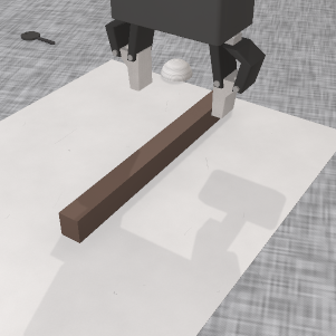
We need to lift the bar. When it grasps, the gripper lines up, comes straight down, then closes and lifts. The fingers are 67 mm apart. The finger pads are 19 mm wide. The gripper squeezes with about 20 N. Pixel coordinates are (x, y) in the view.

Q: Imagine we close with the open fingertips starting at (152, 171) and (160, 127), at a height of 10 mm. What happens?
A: A finger hits the bar on the way in.
